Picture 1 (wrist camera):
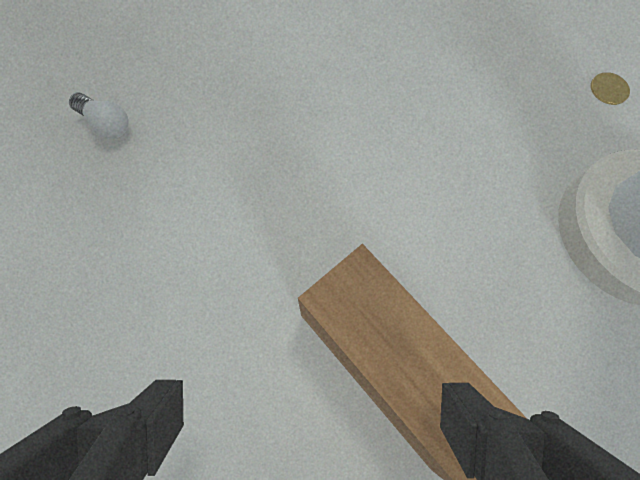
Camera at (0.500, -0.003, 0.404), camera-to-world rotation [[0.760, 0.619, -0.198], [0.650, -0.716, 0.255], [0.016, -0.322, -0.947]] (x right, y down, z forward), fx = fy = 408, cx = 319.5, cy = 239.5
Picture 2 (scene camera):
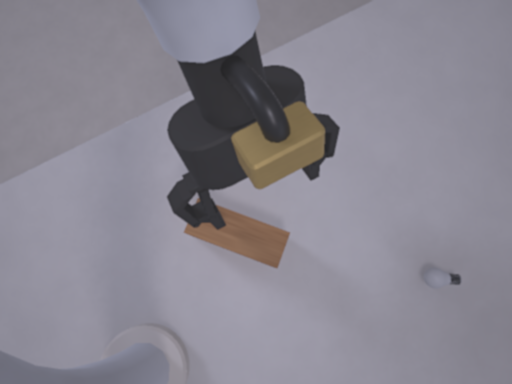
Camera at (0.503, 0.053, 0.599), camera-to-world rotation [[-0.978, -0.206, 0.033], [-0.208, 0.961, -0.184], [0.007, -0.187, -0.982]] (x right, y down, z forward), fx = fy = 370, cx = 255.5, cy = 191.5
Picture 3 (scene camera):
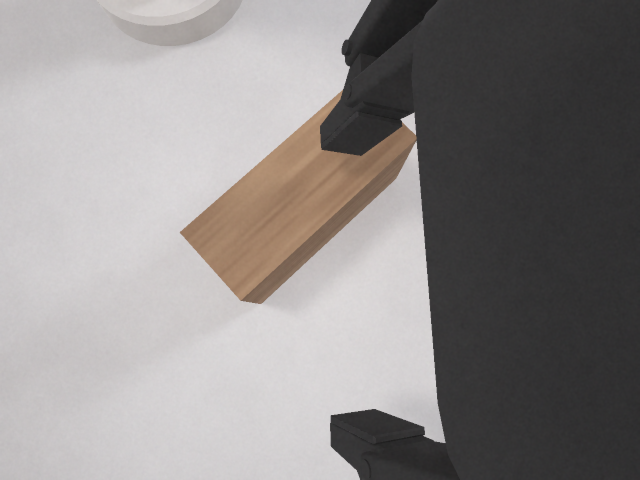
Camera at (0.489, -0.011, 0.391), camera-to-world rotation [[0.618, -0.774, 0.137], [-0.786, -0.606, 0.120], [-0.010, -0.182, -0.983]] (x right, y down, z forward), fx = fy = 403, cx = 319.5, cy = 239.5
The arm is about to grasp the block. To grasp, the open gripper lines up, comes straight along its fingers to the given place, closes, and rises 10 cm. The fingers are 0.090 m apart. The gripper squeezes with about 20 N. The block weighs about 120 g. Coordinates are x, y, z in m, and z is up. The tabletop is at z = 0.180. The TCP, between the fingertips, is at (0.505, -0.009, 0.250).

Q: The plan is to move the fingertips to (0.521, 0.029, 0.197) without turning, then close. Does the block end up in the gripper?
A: No.

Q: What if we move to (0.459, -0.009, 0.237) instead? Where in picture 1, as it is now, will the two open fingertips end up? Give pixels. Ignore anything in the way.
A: (114, 321) and (338, 323)

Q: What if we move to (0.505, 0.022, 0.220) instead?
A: (256, 340) and (461, 342)

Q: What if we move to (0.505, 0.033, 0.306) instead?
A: (241, 275) and (604, 280)

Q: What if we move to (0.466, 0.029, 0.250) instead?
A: (186, 252) and (415, 256)

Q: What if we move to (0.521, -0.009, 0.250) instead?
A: (215, 434) and (477, 436)

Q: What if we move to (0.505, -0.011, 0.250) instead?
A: (179, 407) and (437, 409)
